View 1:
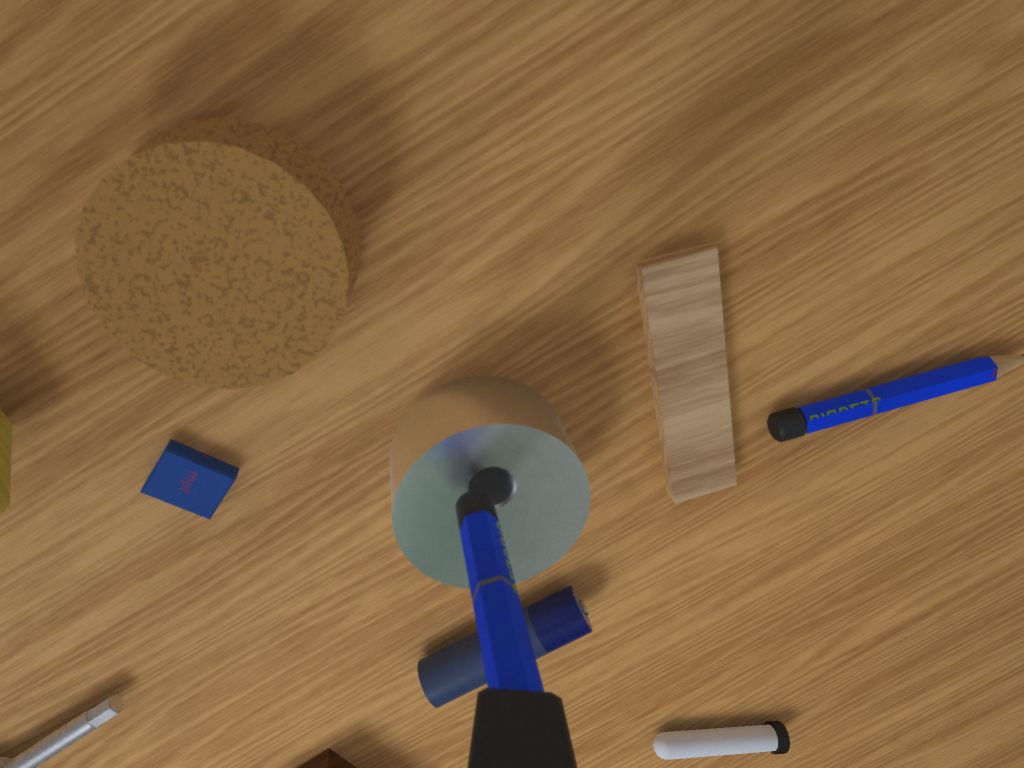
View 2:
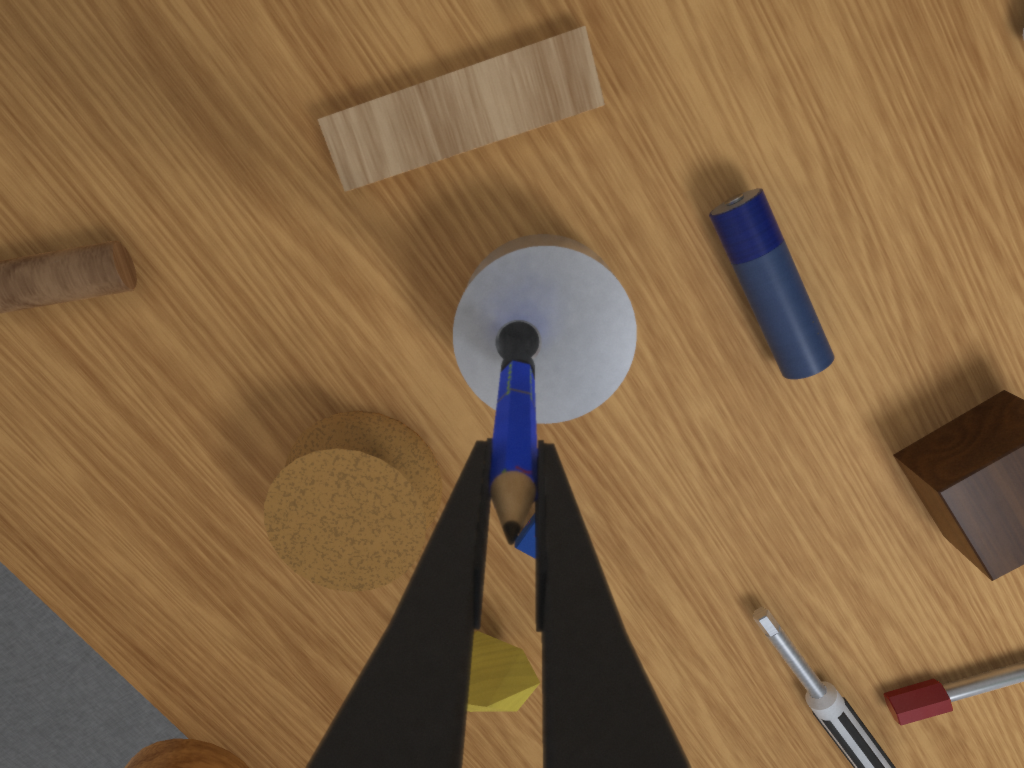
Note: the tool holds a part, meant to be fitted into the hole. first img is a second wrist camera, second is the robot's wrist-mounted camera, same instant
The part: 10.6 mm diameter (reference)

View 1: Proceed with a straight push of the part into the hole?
Not yet. Move the part 0.0057 m right and 0.0016 m away from the camera. Then push it straight in.
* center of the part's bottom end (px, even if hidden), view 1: x=474, y=503
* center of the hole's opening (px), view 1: x=491, y=488
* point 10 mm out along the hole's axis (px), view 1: x=497, y=509
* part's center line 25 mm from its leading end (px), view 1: x=487, y=564
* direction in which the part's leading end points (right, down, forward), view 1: [-0.18, -0.44, 0.88]
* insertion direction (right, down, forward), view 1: [-0.18, -0.44, 0.88]
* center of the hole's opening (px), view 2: x=518, y=342
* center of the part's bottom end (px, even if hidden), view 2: x=518, y=366
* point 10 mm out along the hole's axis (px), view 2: x=518, y=351
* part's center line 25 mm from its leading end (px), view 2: x=516, y=393
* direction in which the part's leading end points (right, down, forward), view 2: [0.02, -0.33, 0.94]
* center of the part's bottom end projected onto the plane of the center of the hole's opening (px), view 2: x=518, y=360
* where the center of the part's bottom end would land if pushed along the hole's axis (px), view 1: x=470, y=489
